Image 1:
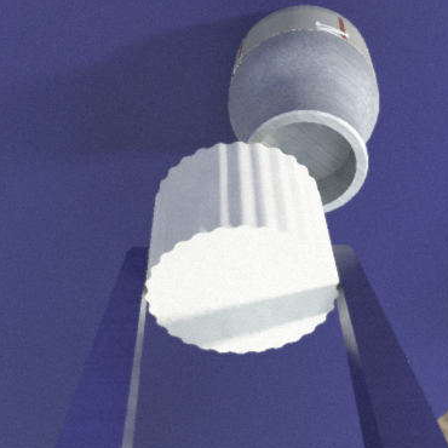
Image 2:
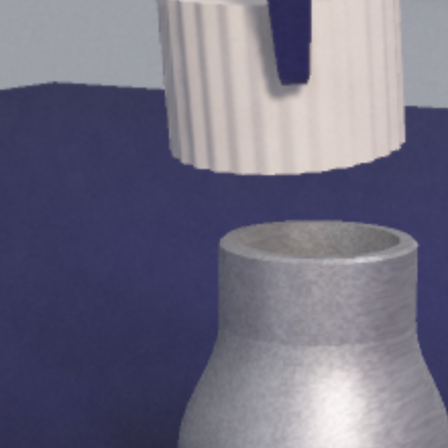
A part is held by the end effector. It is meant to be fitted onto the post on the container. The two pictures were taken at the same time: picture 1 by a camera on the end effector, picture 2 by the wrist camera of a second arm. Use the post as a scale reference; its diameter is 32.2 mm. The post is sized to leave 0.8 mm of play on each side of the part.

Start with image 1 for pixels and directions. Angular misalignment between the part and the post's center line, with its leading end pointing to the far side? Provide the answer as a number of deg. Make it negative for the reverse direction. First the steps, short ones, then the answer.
If it were straight, the part would be seen about 37° from end-on
It's seen about 42° from end-on
Its rear end leans 42 - 37 = 5° to the far side, so its leading end points to the near side
=> -5

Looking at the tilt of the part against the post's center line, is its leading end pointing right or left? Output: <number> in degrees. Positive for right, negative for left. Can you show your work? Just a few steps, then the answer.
Leading end at (237, 208)
20 mm back along its center line: (240, 270)
If it were straight, that would be at (230, 265)
The difference has a component of 10.8 px right
At about 4.64 px/mm, that's 10.8 / 4.64 = 2.3 mm
Its rear end leans asin(2.3 / 20) = 7° that way, so its leading end points left
=> -7

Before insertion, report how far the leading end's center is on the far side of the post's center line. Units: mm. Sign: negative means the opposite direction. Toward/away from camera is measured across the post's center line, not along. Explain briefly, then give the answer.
Image 1: leading end at (237, 208), post at (304, 167)
Image 2: leading end at (289, 142), post at (319, 238)
Let g be the gap along the axis, d the offset away from image 1's camera, and s the offset to the right in image 1
s ≈ -15.9 mm
In image 1 it looks 9.6 mm out along the axis: 0.54 g + 0.84 d + 0.08 s = 9.6
In image 2 it looks 16.5 mm out along the axis: 0.98 g - 0.01 d - 0.2 s = 16.5
Solving: g = 13.6 mm, d = 4.2 mm
=> 4.2
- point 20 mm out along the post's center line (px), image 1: (305, 215)
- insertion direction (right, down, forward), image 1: [0.09, -0.56, 0.82]
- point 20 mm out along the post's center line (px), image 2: (321, 117)
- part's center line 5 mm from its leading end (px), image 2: (287, 114)
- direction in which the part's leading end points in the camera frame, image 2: [0.01, 0.95, 0.32]
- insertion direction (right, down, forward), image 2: [-0.04, 0.98, 0.20]
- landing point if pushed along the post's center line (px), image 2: (288, 220)
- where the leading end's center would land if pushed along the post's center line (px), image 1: (241, 177)
